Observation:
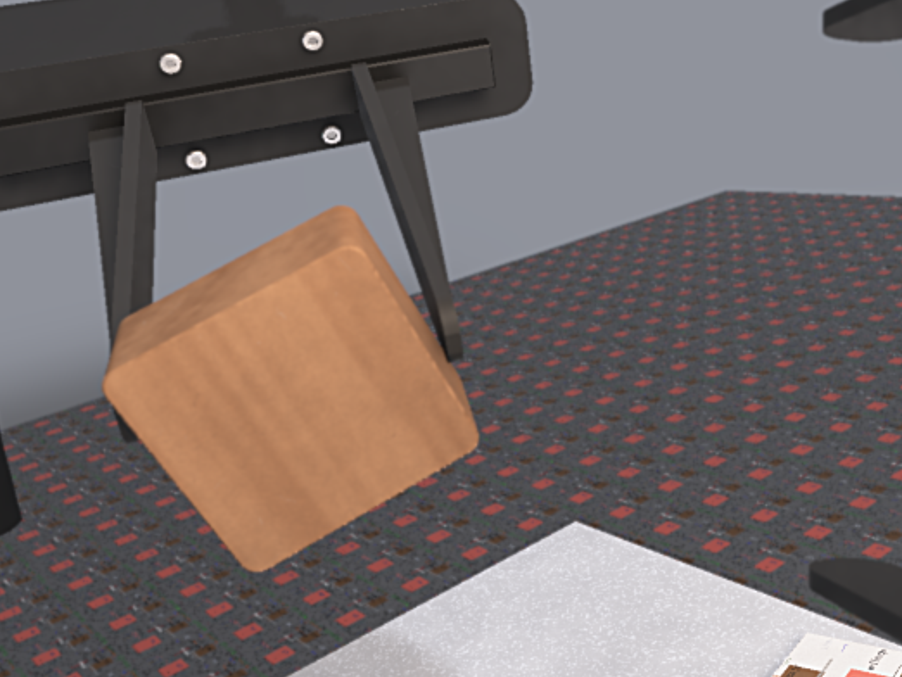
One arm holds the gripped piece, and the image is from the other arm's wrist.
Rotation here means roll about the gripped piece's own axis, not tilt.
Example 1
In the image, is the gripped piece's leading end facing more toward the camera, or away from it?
Toward
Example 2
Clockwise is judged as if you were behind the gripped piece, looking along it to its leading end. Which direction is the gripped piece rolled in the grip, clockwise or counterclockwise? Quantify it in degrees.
Clockwise, 19 degrees
